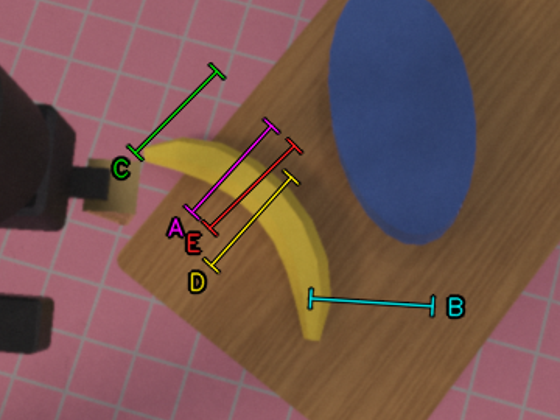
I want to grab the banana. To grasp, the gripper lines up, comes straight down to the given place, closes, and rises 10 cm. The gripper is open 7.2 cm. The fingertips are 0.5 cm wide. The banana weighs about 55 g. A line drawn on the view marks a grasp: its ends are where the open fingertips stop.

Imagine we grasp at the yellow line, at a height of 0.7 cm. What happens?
It's held firmly, and lifts cleanly.
